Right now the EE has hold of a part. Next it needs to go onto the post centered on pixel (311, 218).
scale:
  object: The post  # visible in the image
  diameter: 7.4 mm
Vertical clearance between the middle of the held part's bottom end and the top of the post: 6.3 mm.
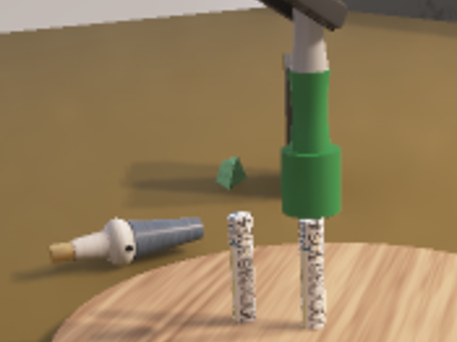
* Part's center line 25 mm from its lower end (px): x=310, y=123
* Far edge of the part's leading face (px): x=311, y=202
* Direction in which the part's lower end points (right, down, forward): [0.05, 0.93, 0.37]
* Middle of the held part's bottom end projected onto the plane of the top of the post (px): x=311, y=231
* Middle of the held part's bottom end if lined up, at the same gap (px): x=310, y=198
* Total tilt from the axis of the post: 0 deg
